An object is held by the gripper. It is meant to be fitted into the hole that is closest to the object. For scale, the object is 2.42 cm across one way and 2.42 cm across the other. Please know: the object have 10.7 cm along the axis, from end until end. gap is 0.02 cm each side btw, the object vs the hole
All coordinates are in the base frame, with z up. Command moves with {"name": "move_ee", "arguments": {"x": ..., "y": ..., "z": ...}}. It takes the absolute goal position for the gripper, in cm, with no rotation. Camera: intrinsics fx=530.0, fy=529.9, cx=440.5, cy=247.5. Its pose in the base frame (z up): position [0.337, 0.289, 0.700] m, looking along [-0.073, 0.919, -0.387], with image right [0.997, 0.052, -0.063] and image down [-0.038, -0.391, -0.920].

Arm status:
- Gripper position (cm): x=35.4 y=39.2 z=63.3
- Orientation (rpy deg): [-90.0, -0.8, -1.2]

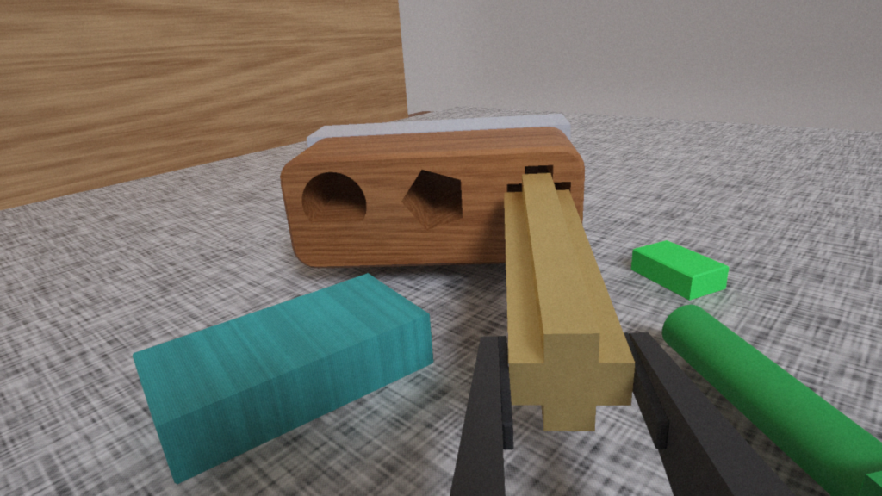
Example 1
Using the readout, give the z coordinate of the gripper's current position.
63.3 cm

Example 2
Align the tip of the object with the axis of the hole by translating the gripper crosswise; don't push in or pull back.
{"name": "move_ee", "arguments": {"x": 35.5, "y": 39.2, "z": 63.4}}
